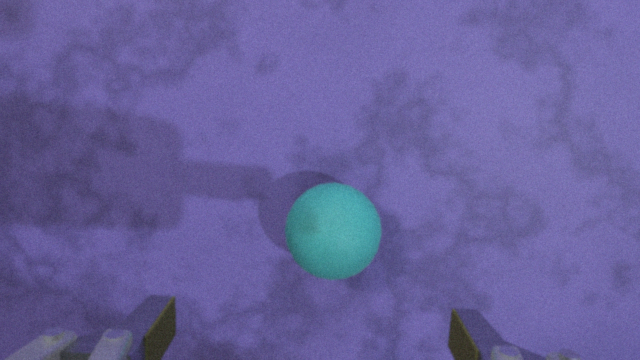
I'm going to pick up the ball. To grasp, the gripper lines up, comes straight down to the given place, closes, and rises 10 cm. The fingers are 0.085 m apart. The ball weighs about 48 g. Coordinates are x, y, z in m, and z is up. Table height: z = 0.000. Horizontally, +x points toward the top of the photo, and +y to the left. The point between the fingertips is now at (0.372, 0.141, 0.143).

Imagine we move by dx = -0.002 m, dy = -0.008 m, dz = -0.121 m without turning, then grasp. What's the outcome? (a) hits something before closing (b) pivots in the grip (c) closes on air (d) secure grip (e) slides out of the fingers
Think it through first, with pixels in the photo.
Open fingertips: (256, 214) and (406, 220)
Their height above the table: 0.023 m
Way in: clear.
The fingers overlap it by 0.031 m from their tips.
Width at the pads: 0.053 m
Once gripped, the pads press on it about 10° from head-on.
Weight: about 48 g
Center of mass: (333, 230), 0.007 m horizontally from the middle of where it's gripped
The pads can hold that.
Answer: d
